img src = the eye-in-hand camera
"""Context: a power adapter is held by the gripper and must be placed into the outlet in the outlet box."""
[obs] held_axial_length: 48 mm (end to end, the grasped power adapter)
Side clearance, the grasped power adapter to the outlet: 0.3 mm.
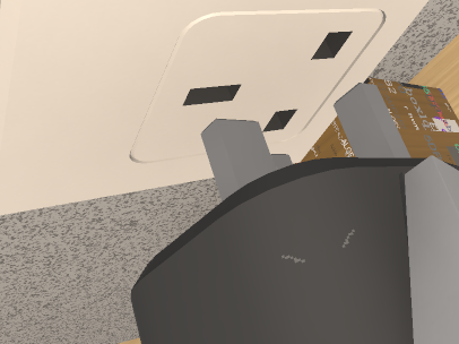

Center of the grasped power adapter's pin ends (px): (266, 126)
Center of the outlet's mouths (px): (254, 90)
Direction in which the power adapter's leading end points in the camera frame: [-0.35, -0.82, 0.45]
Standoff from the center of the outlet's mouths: 7.4 mm
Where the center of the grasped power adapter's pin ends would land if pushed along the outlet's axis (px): (250, 87)
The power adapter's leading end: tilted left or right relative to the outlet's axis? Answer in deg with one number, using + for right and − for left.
+2
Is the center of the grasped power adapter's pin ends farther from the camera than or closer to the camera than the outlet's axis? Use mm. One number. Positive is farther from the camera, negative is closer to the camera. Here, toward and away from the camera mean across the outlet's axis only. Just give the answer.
-1.4
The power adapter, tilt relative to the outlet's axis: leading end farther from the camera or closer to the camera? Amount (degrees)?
Closer, 1°
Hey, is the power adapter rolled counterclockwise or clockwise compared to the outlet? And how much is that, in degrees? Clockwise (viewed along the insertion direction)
Clockwise, 16°
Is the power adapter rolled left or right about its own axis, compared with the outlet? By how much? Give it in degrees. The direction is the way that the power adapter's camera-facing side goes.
Right, 16°
